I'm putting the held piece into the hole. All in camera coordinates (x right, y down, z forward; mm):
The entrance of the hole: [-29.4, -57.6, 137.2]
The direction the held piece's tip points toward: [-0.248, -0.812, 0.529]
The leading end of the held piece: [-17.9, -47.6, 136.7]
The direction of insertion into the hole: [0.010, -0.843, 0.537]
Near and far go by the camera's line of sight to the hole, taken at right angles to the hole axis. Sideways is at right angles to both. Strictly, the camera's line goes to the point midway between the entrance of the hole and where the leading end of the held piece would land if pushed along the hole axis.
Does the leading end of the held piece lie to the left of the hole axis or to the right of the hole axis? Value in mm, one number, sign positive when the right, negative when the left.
12
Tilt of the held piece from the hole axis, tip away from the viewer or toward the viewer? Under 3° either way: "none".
Away
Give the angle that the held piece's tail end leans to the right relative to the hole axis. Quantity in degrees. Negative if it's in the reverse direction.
14
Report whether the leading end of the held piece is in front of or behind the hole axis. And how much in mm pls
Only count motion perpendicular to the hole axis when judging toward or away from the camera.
Behind, 2 mm
